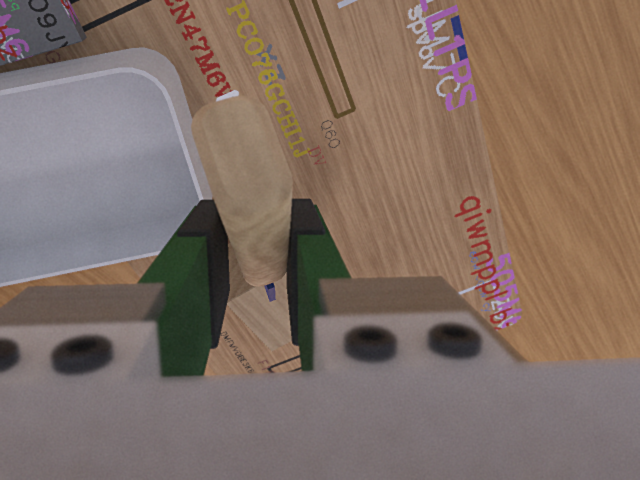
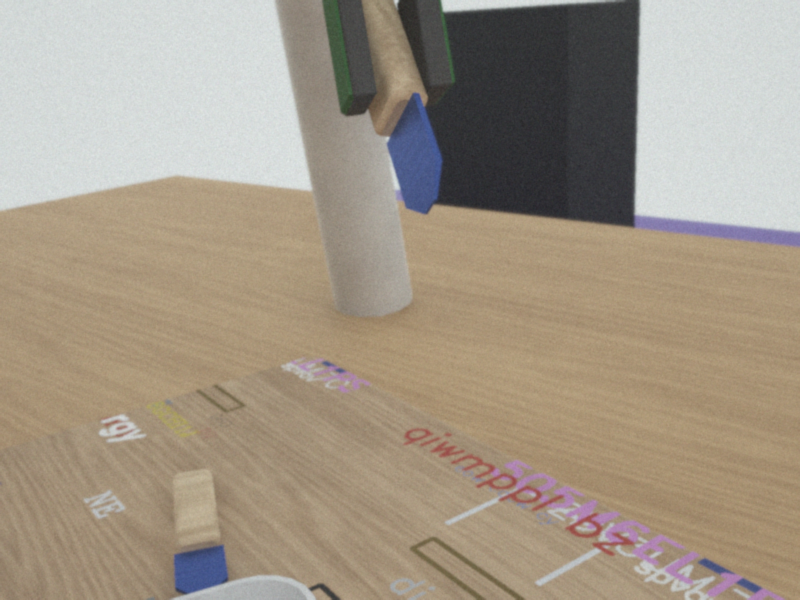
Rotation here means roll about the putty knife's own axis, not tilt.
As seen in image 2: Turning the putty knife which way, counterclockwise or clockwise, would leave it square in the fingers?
Counterclockwise

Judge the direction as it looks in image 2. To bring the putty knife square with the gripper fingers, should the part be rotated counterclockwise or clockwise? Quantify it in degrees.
Counterclockwise, 17.9°
